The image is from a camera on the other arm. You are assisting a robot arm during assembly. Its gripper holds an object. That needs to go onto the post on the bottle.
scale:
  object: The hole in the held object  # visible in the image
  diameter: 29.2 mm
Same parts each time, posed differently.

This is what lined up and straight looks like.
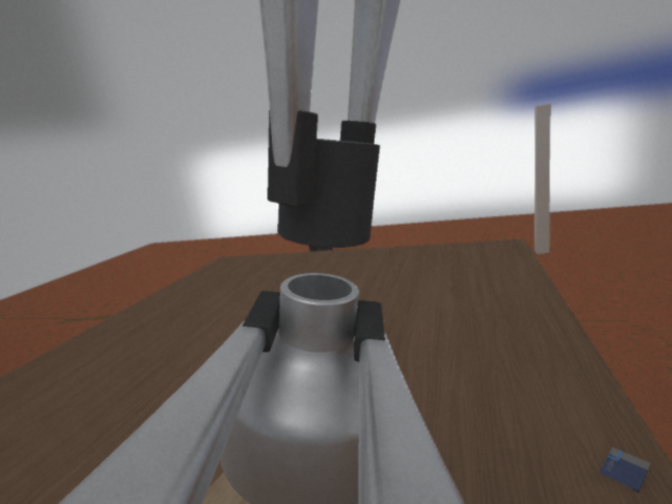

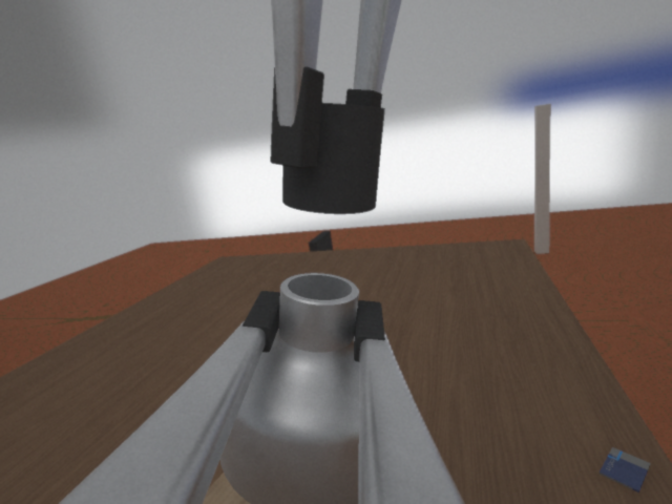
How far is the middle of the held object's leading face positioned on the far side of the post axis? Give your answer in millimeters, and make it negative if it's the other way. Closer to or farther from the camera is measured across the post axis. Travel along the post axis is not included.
1.8
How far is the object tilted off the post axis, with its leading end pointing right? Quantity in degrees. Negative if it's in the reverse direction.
2
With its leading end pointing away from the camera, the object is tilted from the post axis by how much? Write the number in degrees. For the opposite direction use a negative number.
1
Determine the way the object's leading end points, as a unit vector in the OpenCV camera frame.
[-0.06, 0.94, 0.33]

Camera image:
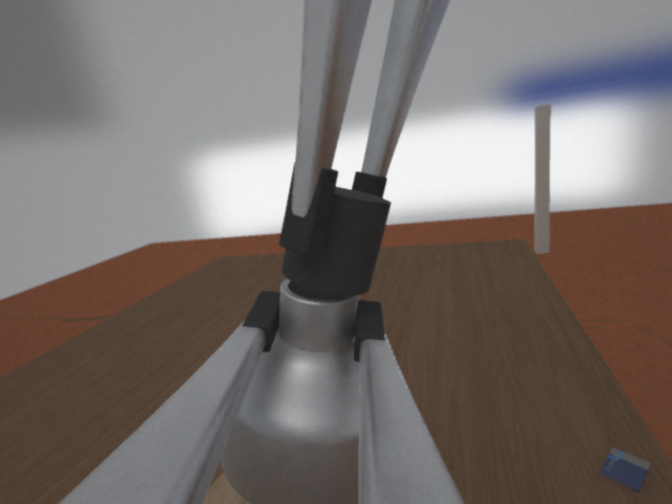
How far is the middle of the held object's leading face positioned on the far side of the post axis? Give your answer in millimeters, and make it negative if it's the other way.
-0.6
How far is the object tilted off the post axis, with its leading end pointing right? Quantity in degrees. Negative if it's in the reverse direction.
-8
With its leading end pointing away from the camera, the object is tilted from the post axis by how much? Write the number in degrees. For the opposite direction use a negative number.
-3
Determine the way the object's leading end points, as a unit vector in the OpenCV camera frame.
[-0.21, 0.94, 0.25]

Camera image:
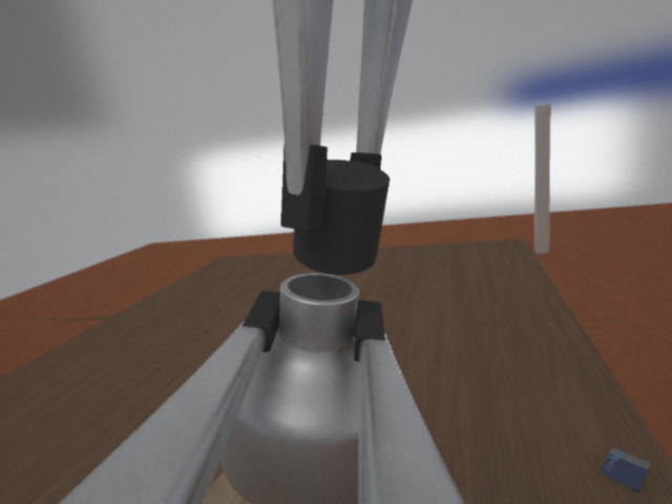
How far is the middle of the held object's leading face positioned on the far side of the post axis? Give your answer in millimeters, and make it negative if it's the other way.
11.6
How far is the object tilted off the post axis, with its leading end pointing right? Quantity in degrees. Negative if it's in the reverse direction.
-1
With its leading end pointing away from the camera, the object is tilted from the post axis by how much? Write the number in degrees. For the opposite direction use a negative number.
13
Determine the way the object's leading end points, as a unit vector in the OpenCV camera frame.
[-0.10, 0.86, 0.50]

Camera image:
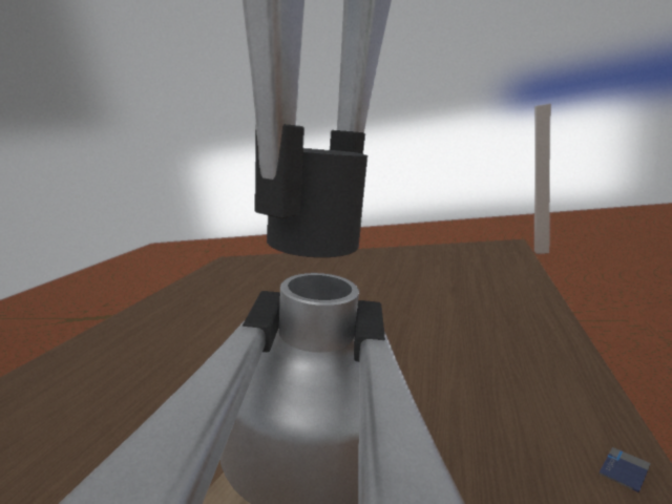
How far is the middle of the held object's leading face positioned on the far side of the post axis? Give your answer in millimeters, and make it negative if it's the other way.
0.4
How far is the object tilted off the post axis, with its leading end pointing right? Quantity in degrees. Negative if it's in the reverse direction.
0
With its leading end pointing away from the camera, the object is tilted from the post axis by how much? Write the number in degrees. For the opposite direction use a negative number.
0
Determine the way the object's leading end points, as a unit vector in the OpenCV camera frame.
[-0.08, 0.95, 0.30]
